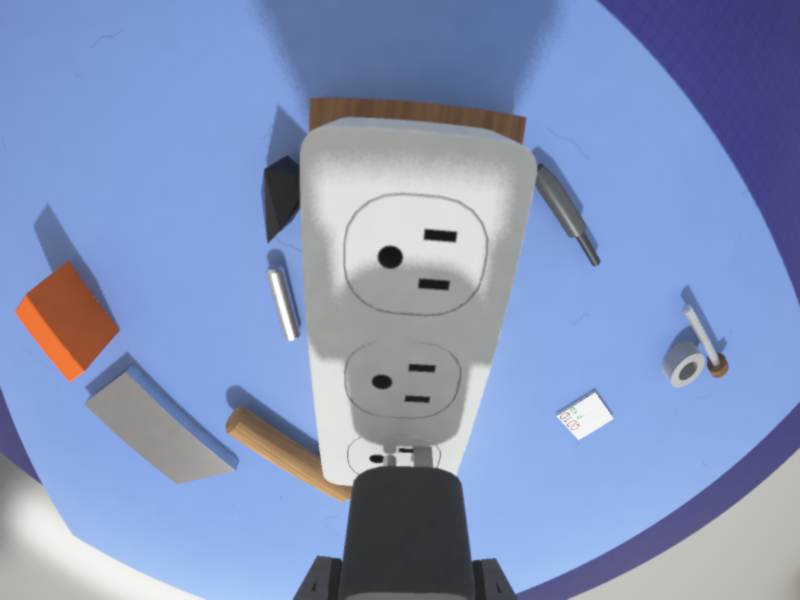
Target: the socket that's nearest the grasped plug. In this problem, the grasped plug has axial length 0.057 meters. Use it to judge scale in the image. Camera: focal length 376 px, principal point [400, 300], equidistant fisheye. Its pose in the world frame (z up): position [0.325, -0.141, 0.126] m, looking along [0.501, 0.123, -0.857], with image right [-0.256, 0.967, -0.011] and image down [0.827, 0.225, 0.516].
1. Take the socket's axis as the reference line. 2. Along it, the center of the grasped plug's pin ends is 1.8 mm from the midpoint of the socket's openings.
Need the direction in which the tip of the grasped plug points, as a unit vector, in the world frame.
[0.11, 0.03, -0.99]
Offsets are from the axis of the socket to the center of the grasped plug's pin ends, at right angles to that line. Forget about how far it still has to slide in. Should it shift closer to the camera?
No
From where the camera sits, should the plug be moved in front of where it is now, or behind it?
behind
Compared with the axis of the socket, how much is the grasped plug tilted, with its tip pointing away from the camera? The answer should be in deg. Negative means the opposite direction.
7
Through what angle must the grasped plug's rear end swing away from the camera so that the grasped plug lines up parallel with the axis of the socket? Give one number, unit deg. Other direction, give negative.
7
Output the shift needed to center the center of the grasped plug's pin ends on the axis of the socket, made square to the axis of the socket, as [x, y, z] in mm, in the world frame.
[4.5, -3.7, 0.0]
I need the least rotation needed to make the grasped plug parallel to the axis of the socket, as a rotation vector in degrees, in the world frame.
[-2, 6, 0]
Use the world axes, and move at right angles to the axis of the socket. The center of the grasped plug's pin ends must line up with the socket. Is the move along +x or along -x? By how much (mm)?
+x, 4.5 mm
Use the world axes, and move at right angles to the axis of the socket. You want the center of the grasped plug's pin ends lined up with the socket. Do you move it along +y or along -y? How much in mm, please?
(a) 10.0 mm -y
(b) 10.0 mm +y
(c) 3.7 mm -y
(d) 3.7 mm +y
c
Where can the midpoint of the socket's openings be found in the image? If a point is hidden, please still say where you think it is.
[393, 460]
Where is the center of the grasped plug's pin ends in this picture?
[406, 458]
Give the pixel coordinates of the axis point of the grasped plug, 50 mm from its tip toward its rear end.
[406, 589]
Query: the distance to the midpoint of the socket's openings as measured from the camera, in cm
14.1 cm
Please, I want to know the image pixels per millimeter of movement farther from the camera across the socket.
1.5
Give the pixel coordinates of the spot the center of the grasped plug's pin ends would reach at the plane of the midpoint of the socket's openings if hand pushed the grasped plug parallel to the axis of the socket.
[406, 454]
